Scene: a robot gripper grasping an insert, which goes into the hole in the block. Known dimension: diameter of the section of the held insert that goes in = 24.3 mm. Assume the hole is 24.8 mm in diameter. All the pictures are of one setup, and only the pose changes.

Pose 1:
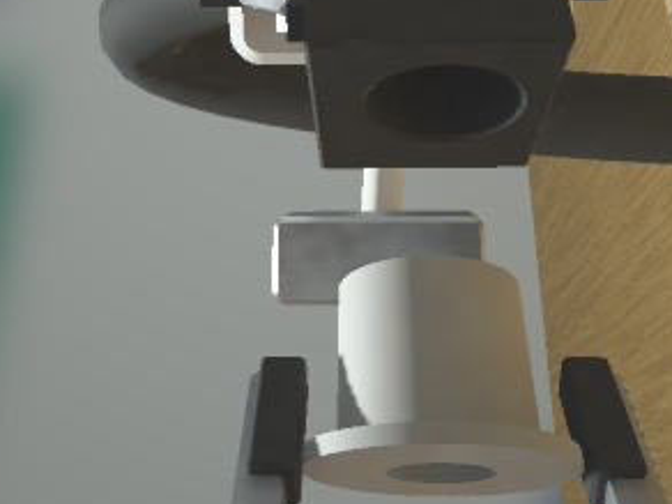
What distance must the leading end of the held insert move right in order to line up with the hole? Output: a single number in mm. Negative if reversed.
+4

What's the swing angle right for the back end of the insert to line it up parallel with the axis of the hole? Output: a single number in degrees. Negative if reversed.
0

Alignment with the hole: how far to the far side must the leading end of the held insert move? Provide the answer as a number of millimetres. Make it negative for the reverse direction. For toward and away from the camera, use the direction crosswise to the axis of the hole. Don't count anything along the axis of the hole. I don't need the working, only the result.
+1

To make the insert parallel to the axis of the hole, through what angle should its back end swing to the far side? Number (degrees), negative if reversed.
+5

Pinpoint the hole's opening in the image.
(442, 107)

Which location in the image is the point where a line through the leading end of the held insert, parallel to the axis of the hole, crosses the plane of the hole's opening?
(416, 106)

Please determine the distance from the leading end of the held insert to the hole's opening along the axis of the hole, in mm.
28

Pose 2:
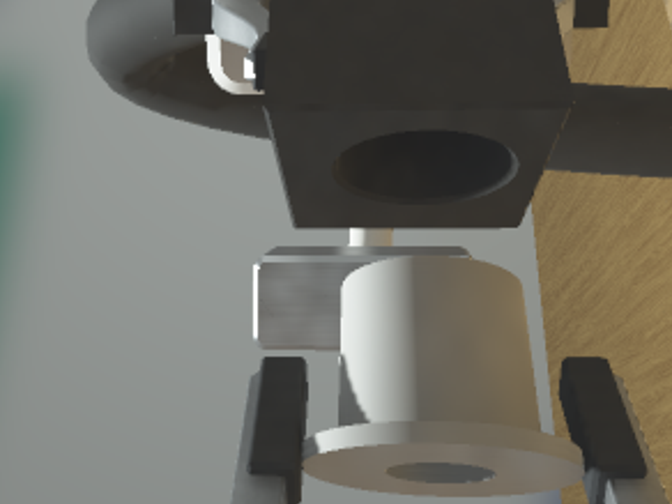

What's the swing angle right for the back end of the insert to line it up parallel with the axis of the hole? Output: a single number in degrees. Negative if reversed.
+1

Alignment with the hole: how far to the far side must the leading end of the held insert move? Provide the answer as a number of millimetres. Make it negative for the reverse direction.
-6

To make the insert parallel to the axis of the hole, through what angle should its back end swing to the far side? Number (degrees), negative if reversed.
+5

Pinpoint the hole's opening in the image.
(424, 171)

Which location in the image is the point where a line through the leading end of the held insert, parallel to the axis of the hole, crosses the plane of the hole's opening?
(424, 187)

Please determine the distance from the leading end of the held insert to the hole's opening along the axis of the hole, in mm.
14

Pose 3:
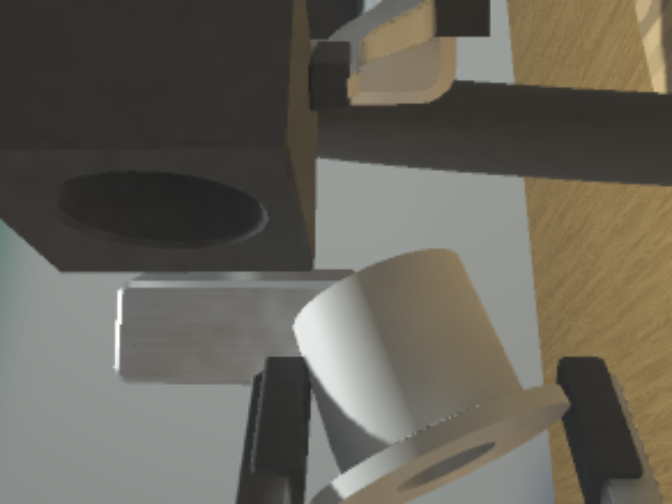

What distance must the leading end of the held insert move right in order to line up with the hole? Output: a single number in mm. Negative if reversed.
-29

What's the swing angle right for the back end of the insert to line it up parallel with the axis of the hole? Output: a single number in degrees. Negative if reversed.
-20

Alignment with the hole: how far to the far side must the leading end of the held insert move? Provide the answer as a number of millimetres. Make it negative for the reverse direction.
-16

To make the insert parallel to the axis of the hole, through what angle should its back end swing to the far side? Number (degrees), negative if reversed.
+7

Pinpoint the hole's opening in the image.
(159, 214)

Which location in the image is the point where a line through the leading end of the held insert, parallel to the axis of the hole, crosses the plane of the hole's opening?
(377, 261)

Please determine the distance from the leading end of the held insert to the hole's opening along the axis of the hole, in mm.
5

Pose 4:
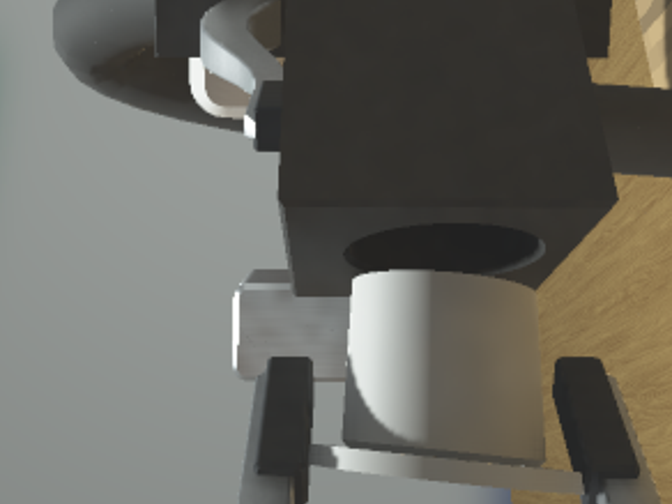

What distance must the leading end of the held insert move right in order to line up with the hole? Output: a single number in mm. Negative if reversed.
0

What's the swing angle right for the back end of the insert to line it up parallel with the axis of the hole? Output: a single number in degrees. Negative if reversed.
+5

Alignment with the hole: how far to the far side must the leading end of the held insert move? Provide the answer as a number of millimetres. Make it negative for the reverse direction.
-5

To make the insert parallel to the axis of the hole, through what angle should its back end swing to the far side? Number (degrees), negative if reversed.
-3

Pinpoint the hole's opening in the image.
(443, 254)

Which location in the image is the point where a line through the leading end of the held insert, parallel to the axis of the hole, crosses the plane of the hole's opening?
(441, 263)

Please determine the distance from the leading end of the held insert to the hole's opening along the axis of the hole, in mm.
3

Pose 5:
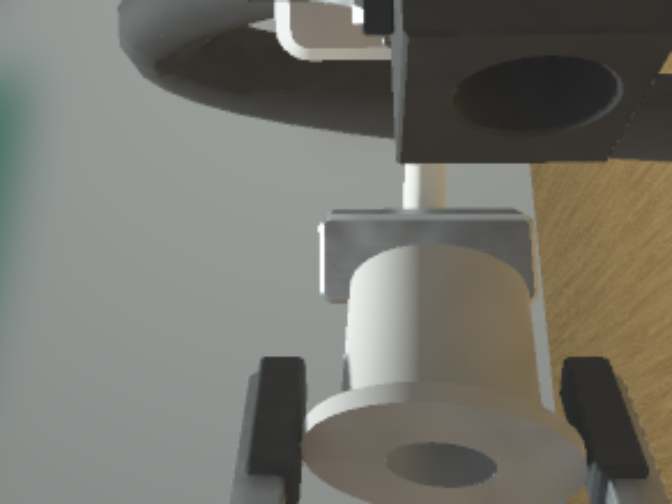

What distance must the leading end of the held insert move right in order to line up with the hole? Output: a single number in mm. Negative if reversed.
+17

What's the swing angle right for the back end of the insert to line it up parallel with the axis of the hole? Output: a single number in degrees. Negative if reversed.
+2

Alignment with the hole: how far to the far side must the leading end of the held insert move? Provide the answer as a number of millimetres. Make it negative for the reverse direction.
-1

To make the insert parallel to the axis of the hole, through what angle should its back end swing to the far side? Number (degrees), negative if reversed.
+15

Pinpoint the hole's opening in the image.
(534, 99)

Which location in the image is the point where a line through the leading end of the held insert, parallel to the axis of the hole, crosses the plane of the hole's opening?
(424, 113)

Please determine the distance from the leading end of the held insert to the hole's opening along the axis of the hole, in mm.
27

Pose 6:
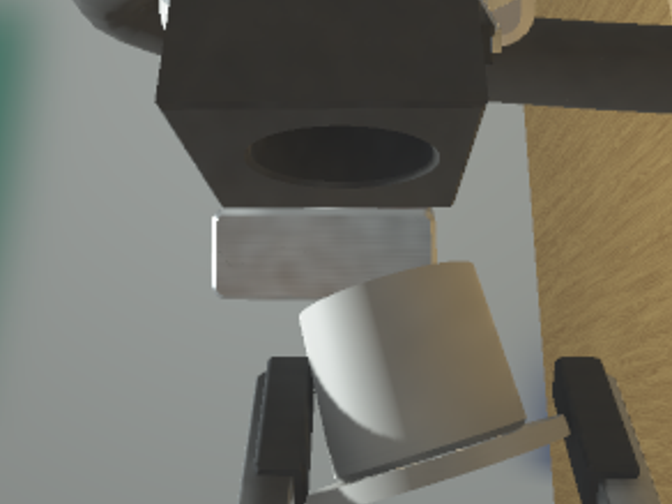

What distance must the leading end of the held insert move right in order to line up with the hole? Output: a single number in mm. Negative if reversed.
-6

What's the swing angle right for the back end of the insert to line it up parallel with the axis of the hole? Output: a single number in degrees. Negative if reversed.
-15

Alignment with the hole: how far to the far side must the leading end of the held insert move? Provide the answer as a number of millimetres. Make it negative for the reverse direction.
-9

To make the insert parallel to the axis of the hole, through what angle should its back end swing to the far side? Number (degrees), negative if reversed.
0

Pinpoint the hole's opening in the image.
(341, 160)

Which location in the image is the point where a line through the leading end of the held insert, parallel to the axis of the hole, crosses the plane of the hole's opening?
(384, 180)

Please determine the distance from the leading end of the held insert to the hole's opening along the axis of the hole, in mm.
15

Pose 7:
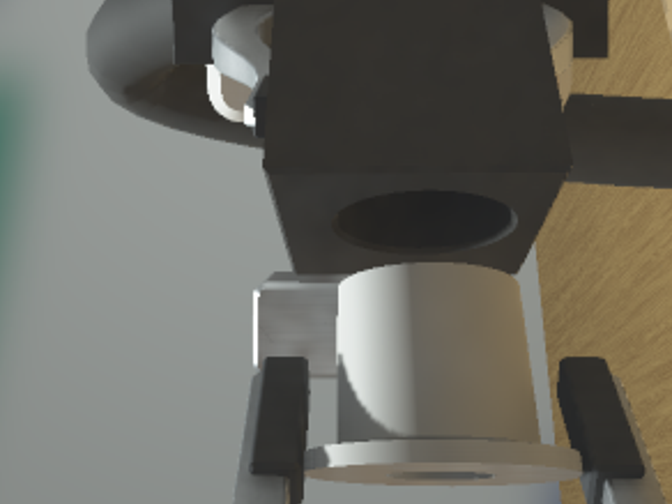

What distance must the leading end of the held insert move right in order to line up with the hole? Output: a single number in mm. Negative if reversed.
0

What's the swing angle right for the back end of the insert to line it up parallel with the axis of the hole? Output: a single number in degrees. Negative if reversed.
0

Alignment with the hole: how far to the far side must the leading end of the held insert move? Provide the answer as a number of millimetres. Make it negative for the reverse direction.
0

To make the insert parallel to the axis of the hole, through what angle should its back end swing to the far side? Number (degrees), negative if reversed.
0

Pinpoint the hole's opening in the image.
(423, 225)

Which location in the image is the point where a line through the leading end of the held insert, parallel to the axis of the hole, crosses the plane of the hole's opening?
(423, 225)

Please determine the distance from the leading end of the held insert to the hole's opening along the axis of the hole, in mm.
9
